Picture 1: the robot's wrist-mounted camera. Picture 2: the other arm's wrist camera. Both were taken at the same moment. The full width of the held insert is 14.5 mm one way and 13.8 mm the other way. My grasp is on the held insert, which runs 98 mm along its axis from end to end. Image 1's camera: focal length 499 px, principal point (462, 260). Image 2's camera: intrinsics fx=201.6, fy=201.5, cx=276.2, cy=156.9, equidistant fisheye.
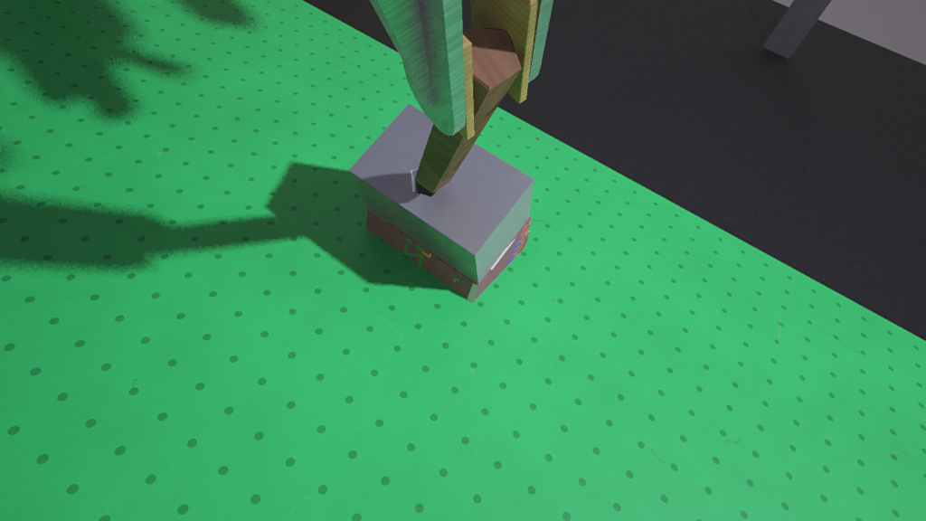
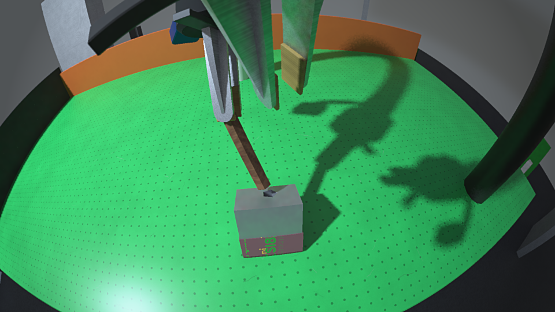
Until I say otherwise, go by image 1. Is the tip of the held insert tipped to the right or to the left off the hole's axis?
left
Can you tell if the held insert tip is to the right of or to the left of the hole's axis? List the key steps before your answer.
Tip at (432, 175), hole at (426, 180)
Gap along the axis ≈ 9.0 mm
Pushed straight in, it lands at (434, 186)
Its miss has a component of 7.0 px to the right
Scale that way ≈ 2.38 px/mm
Offset = 7.0 / 2.38 = 2.9 mm
So: right
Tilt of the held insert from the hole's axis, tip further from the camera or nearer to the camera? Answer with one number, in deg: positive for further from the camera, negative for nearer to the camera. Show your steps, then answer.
Tip at (432, 175)
50 mm back along its center line: (452, 132)
If it were straight, that would be at (412, 93)
The difference has a component of 41.1 px nearer to the camera
At about 2.72 px/mm, that's 41.1 / 2.72 = 15.1 mm
Its rear end leans asin(15.1 / 50) = 18° that way, so its tip points further from the camera
So: 18
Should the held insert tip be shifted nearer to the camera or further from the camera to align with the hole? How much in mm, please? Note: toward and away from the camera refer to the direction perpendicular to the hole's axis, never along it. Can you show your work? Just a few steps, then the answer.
Image 1: tip at (432, 175), hole at (426, 180)
Image 2: tip at (264, 186), hole at (269, 193)
Let g be the gap along the axis, d the offset away from image 1's camera, and s the offset to the right in image 1
s ≈ 2.9 mm
In image 1 it looks 1.4 mm out along the axis: 0.5 g + 0.86 d - 0.01 s = 1.4
In image 2 it looks 7.6 mm out along the axis: 0.85 g - 0.32 d - 0.41 s = 7.6
Solving: g = 9.0 mm, d = -3.6 mm
So: 3.6 mm further
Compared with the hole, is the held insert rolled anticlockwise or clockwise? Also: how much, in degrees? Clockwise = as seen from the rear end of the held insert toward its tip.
15° clockwise
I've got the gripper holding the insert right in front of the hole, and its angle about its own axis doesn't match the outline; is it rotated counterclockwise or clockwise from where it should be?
It's rotated 15° clockwise from where it should be.
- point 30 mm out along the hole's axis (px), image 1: (415, 139)
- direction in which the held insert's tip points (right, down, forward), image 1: [-0.18, 0.09, 0.98]
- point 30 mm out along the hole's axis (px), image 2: (267, 168)
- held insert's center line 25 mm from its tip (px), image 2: (254, 166)
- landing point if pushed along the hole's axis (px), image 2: (265, 193)
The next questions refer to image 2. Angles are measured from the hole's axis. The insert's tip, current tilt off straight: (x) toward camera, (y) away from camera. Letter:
x
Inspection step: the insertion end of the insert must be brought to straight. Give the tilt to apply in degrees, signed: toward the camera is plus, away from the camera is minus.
-3°
